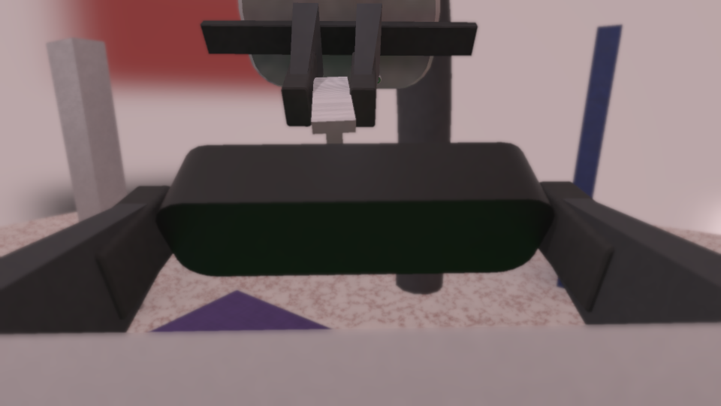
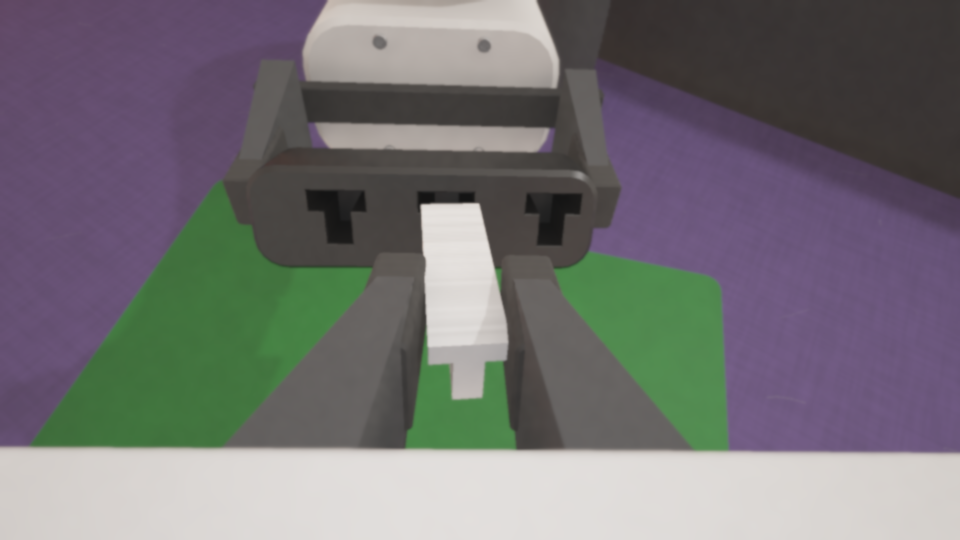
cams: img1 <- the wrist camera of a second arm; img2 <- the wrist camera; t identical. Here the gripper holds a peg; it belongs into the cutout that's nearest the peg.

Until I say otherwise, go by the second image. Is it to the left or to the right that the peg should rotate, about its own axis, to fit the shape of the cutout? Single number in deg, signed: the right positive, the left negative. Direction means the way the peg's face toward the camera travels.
0
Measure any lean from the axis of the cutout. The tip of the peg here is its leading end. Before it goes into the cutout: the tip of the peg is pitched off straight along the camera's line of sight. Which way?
Toward the lens
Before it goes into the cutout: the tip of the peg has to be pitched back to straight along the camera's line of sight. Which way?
Away from the lens
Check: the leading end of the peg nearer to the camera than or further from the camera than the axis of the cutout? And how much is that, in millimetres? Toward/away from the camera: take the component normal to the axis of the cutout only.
nearer, 3 mm
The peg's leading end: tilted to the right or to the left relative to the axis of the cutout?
left
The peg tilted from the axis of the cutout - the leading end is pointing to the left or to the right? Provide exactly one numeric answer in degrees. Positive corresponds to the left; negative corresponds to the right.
4
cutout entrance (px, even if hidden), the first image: [336, 178]
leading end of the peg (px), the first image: [334, 141]
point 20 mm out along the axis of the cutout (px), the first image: [338, 134]
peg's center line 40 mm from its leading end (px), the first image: [331, 94]
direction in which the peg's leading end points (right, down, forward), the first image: [0.09, 0.57, -0.82]
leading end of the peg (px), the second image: [450, 228]
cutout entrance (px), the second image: [446, 219]
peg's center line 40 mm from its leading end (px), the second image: [467, 365]
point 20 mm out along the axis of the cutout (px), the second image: [445, 252]
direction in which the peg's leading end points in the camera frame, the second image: [-0.12, -0.60, 0.79]
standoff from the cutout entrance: 13 mm
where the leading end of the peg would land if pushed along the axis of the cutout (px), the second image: [449, 209]
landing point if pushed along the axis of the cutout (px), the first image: [333, 171]
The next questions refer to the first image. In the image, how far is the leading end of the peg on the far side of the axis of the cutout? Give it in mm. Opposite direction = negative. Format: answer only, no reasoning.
-3
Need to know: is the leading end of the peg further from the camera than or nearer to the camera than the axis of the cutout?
nearer
